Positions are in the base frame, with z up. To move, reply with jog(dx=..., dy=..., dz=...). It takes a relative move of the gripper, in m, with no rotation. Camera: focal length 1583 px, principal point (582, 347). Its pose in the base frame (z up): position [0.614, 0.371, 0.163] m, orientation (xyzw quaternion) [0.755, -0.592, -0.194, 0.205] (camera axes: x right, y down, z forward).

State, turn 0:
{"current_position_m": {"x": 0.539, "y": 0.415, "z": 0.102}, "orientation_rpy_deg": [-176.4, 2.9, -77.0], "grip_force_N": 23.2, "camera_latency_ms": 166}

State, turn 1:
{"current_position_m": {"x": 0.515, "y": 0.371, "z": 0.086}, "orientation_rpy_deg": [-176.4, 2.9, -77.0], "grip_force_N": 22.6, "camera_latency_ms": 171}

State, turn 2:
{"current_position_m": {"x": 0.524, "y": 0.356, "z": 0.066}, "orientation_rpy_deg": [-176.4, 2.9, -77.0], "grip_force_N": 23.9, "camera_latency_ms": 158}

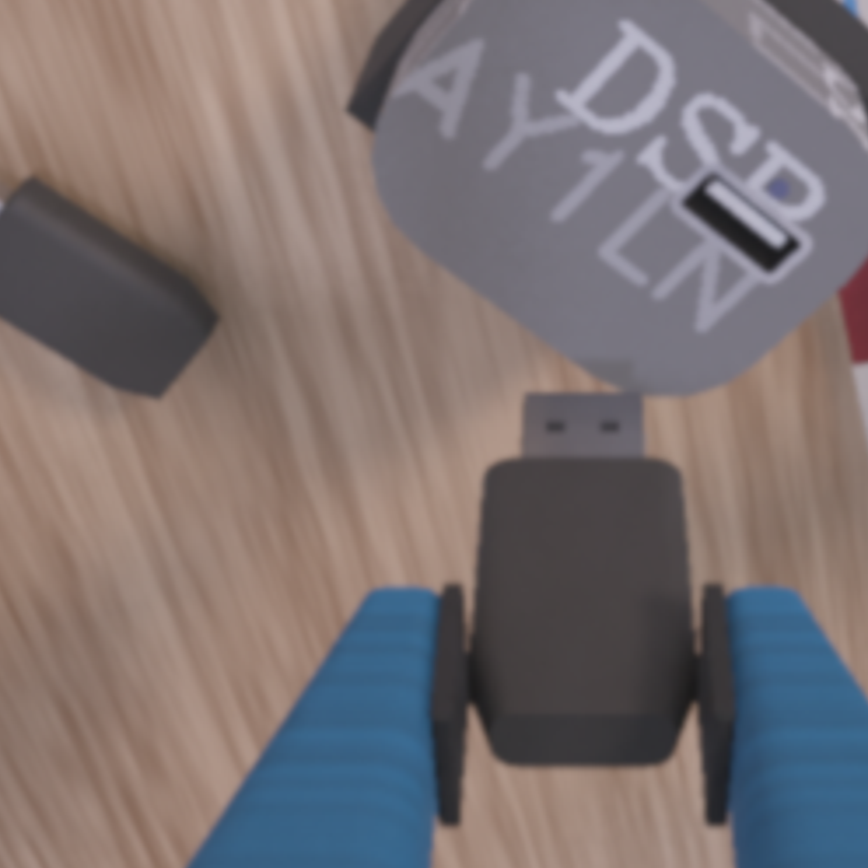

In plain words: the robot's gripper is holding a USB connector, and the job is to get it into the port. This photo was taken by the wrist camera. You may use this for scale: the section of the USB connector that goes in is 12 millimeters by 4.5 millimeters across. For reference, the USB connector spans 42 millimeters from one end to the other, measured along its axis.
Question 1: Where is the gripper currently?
{"x": 0.524, "y": 0.356, "z": 0.066}

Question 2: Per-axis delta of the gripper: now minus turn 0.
{"x": -0.015, "y": -0.059, "z": -0.036}

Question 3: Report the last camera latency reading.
158 ms

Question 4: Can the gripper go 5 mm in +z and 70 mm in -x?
jog(dx=-0.070, dy=0.000, dz=0.005)
